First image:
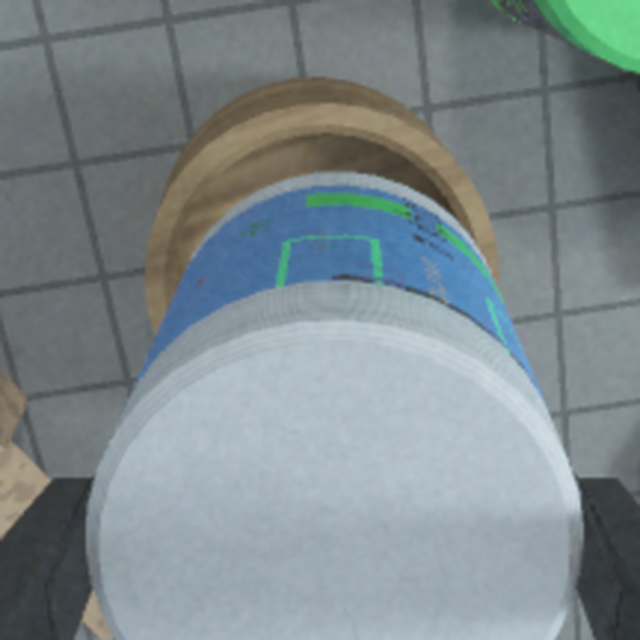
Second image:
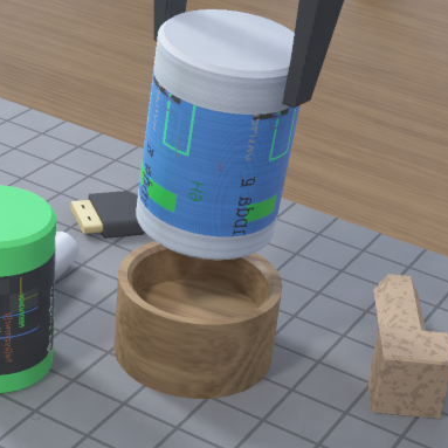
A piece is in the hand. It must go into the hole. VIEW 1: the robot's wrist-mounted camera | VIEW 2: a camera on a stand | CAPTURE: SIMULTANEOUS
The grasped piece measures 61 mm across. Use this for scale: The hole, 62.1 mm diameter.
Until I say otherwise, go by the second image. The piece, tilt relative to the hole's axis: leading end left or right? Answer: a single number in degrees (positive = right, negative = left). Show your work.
Leading end at [205, 223]
50 mm back along its center line: [221, 121]
If it were straight, that would be at [215, 118]
The difference has a component of 6.2 px right
At about 2.41 px/mm, that's 6.2 / 2.41 = 2.6 mm
Its rear end leans asin(2.6 / 50) = 3° that way, so its leading end points left
So: -3
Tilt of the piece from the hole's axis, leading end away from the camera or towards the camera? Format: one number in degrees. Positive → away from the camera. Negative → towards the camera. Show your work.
If it were straight, the piece would be seen about 61° from end-on
It's seen about 58° from end-on
Its rear end leans 61 - 58 = 3° towards the camera, so its leading end points away from the camera
So: 3
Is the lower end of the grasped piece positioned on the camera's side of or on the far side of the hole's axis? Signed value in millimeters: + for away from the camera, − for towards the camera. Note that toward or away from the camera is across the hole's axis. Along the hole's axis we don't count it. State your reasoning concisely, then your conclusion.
The second image: leading end at [205, 223], hole at [200, 278]
The first image: leading end at [337, 333], hole at [323, 287]
Let g be the gap along the axis, d the offset away from the second image's camera, and s the offset to the right in the second image
s ≈ -0.5 mm
In the second image it looks 24.1 mm out along the axis: 0.85 g + 0.53 d = 24.1
In the first image it looks 9.0 mm out along the axis: 0.29 g + 0.85 d + 0.43 s = 9.0
Solving: g = 27.4 mm, d = 1.5 mm
So: 1.5
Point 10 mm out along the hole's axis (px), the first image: [326, 301]
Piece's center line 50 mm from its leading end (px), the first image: [336, 441]
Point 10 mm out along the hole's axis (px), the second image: [202, 259]
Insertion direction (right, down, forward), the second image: [-0.10, 0.83, 0.55]
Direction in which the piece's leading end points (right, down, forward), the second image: [-0.14, 0.80, 0.58]
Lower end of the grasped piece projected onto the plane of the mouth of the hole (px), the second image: [199, 276]
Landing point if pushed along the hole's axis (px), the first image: [329, 290]
